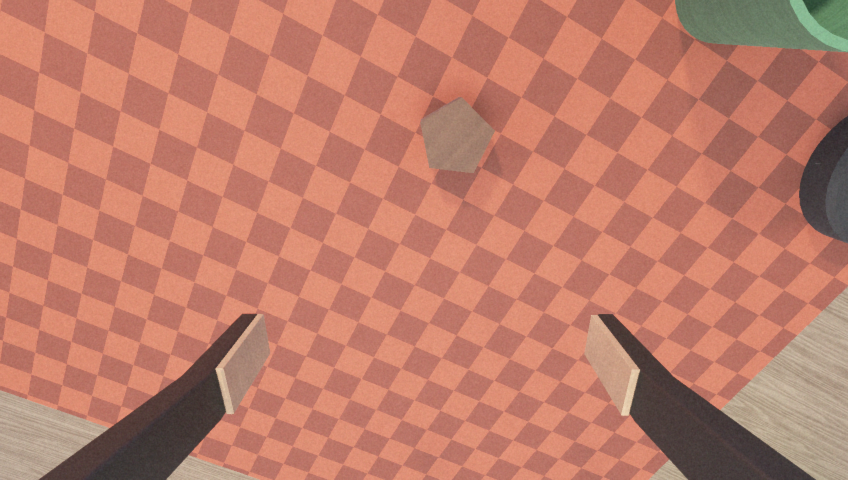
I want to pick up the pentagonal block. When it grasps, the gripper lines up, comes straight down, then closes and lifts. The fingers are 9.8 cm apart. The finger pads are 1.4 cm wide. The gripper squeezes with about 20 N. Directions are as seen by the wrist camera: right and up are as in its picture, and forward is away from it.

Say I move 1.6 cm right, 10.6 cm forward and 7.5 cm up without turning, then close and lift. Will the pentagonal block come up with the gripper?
Yes.

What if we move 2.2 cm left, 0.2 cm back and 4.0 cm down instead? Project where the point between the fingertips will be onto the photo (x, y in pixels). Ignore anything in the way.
(352, 468)

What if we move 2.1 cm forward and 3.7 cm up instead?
(426, 218)

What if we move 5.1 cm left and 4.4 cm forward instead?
(304, 308)

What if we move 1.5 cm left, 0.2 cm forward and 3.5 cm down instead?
(378, 443)
